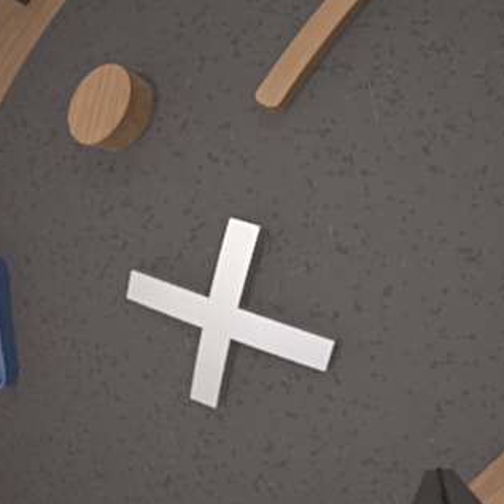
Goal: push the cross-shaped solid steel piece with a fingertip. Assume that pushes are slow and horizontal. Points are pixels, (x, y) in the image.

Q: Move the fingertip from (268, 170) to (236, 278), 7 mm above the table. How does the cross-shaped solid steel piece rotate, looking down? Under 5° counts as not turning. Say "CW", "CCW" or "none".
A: none
